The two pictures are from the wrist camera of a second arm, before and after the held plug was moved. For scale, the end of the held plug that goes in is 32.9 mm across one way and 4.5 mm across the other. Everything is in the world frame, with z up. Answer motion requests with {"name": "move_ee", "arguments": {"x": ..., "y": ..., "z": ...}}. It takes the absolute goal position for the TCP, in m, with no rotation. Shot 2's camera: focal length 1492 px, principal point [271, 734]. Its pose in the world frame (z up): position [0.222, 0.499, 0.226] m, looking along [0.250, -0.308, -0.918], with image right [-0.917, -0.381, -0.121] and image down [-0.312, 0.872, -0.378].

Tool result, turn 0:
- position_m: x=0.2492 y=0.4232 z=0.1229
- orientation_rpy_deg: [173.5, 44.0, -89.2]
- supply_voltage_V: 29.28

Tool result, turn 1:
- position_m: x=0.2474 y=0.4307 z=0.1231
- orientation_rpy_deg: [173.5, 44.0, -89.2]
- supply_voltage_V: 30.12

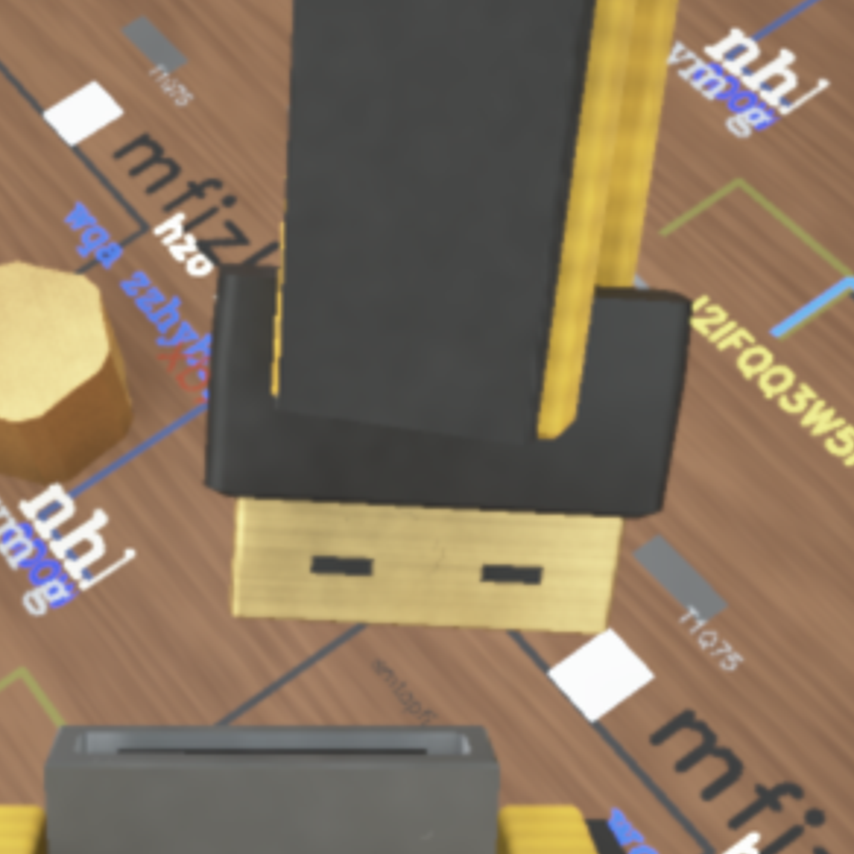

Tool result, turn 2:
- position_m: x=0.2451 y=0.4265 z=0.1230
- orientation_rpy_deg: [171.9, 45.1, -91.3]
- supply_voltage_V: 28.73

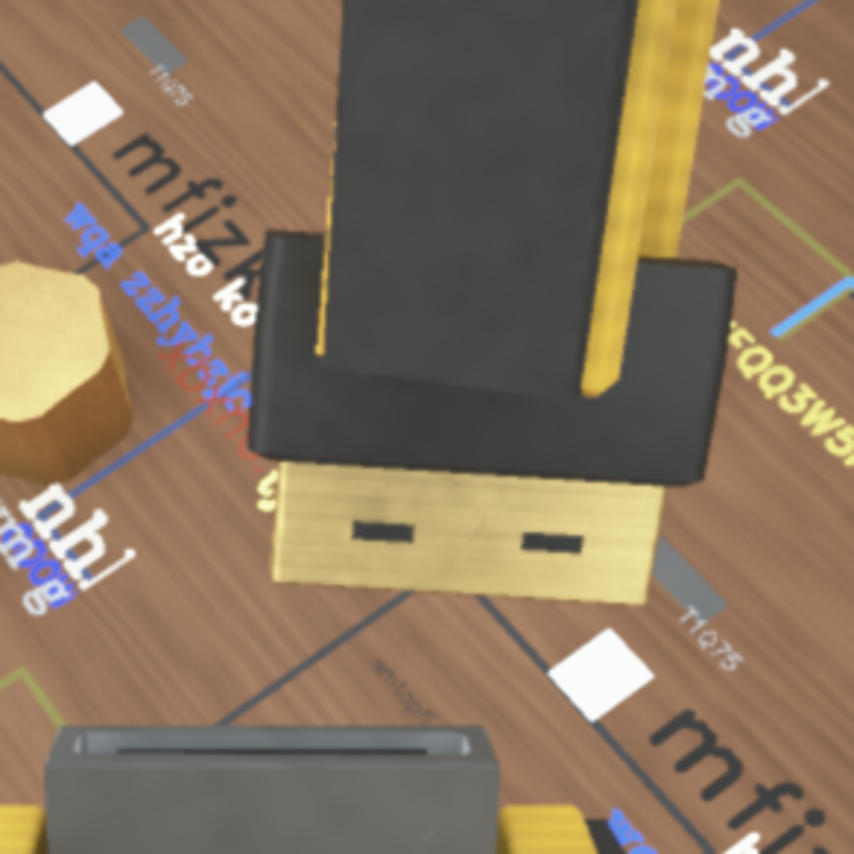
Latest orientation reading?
[171.9, 45.1, -91.3]

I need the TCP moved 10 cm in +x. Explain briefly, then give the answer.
Now at x=0.2451 y=0.4265 z=0.1230
Move by x=0.1000 y=0.0000 z=0.0000
x: 0.2451 + 0.1000 = 0.3451
y: 0.4265 + 0.0000 = 0.4265
z: 0.1230 + 0.0000 = 0.1230
Final answer: {"name": "move_ee", "arguments": {"x": 0.3451, "y": 0.4265, "z": 0.1230}}
